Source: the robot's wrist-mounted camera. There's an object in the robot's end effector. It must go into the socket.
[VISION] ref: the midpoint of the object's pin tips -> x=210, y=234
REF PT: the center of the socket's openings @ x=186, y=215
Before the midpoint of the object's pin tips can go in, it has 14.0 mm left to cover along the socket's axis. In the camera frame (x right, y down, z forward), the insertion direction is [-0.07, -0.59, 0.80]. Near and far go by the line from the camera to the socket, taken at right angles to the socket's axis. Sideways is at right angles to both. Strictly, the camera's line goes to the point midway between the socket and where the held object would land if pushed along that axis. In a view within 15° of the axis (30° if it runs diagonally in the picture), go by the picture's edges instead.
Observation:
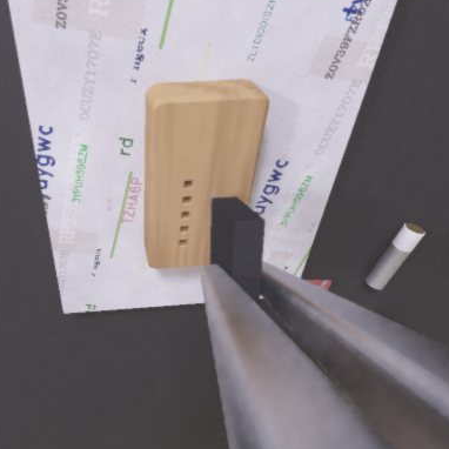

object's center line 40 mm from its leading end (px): x=244, y=281
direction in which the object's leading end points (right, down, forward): [-0.05, -0.30, 0.95]
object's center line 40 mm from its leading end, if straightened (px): x=241, y=313
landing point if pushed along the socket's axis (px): x=202, y=214
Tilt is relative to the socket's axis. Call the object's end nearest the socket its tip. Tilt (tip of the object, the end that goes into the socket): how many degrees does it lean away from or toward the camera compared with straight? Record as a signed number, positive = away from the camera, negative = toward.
18°
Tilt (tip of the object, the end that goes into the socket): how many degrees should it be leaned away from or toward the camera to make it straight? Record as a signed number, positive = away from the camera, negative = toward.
-18°
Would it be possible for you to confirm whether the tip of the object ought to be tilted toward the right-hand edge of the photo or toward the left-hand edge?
It ought to be tilted toward the right-hand edge.
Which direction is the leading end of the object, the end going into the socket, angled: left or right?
left
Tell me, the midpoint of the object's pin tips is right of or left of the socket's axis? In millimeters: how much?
right, 6.9 mm
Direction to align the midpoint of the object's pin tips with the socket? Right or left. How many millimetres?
left, 6.9 mm
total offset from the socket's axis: 7.3 mm
